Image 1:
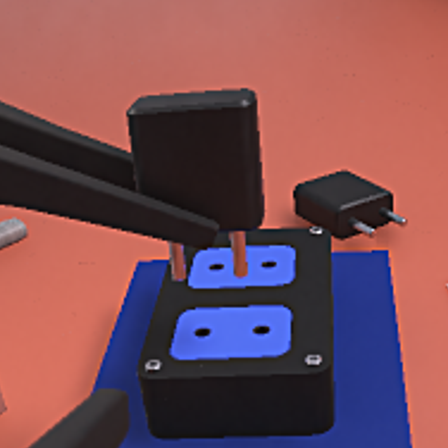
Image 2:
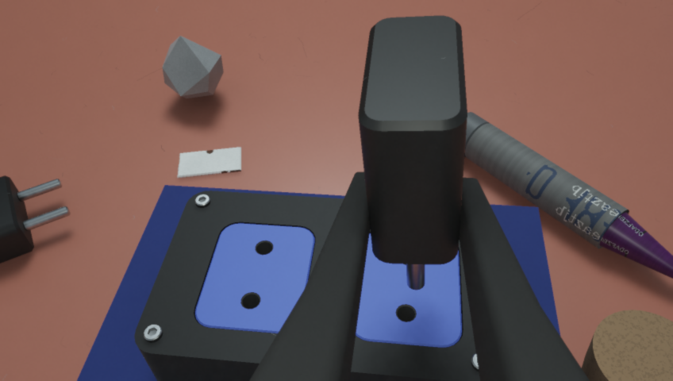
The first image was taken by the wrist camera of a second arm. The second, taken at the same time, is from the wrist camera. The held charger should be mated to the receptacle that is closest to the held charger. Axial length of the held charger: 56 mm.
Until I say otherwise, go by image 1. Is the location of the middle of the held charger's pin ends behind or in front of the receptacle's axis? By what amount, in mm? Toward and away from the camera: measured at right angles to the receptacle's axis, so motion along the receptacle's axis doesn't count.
In front, 1 mm

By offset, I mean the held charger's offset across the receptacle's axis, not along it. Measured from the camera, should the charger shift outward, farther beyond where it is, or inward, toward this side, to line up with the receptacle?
Outward

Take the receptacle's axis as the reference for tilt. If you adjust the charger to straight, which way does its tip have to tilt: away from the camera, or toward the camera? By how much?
Away from the camera, 4 degrees
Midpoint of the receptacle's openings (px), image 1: (231, 331)
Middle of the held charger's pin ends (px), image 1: (210, 277)
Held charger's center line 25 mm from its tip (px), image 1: (202, 201)
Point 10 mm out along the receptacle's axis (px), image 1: (228, 304)
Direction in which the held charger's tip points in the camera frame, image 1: [0.06, 0.82, 0.57]
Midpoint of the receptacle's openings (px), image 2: (407, 284)
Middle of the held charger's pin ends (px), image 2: (416, 252)
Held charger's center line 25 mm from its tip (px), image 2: (415, 183)
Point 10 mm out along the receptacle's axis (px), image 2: (409, 263)
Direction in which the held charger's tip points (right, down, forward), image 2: [0.11, 0.70, 0.71]
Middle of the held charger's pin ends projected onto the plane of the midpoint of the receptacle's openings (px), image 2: (411, 298)
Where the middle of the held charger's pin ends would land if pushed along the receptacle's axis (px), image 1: (217, 333)

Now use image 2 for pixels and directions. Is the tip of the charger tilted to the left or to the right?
The tip is tilted to the right.

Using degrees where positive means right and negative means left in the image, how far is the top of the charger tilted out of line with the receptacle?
-4°
